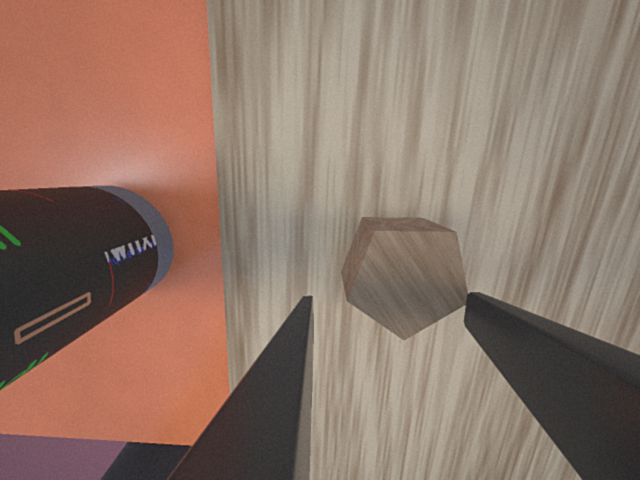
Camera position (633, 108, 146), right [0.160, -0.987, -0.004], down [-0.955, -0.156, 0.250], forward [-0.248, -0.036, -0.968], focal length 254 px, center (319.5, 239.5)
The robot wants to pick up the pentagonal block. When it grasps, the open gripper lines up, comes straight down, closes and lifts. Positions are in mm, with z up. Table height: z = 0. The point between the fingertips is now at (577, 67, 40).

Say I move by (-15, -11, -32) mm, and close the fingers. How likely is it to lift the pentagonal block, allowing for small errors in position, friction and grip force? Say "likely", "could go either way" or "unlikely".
unlikely
